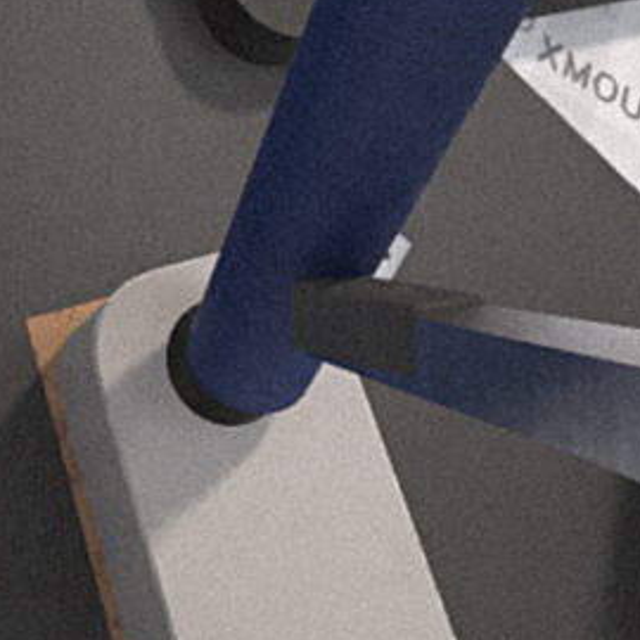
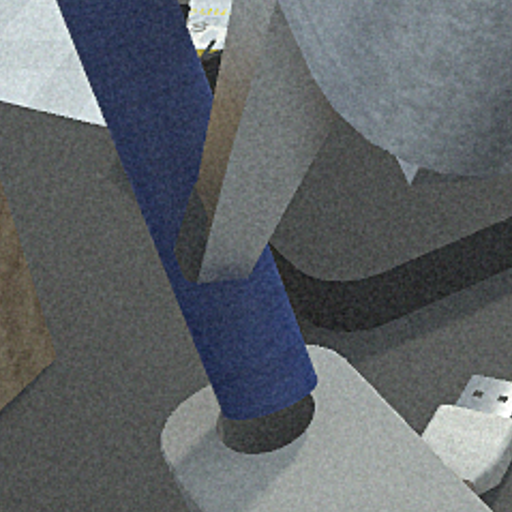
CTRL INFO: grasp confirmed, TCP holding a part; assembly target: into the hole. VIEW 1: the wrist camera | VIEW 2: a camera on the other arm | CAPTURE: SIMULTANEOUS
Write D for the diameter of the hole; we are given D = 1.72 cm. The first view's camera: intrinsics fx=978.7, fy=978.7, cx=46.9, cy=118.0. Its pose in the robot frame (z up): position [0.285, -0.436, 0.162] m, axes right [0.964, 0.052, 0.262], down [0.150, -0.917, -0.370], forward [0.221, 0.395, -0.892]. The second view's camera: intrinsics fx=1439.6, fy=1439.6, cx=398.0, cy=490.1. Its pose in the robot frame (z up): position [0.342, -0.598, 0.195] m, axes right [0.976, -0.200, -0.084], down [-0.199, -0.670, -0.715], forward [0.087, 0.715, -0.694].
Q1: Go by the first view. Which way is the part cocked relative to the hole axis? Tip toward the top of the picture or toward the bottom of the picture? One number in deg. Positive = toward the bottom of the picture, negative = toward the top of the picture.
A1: 23
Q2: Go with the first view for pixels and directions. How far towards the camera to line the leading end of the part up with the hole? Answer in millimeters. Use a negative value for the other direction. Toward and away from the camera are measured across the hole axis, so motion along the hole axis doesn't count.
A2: 2.0
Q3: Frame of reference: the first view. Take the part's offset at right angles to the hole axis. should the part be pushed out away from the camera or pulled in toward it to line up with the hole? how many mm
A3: pulled in toward the camera, 2.0 mm
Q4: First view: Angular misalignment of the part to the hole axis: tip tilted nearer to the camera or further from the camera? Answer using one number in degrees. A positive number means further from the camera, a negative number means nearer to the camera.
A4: -8
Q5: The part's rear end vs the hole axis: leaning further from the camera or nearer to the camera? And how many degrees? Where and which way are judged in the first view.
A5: further, 8°
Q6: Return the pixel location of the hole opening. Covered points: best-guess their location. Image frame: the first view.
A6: (227, 360)
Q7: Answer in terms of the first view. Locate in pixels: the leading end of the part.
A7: (249, 355)
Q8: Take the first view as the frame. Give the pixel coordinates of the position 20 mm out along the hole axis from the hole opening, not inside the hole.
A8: (278, 341)
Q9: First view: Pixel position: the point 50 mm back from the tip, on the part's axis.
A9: (378, 84)
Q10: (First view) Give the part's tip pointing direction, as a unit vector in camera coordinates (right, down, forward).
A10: [-0.10, 0.70, 0.71]
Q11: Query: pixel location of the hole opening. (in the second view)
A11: (265, 416)
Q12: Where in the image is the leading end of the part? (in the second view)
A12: (270, 396)
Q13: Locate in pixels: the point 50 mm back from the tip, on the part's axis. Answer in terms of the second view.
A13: (157, 104)
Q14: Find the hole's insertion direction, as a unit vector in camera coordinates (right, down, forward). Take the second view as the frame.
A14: [0.20, 0.65, 0.73]
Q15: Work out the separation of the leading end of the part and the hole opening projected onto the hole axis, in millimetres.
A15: 3.6 mm
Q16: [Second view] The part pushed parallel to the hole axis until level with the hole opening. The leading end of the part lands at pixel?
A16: (276, 411)
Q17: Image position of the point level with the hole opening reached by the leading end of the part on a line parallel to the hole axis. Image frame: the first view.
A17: (241, 358)
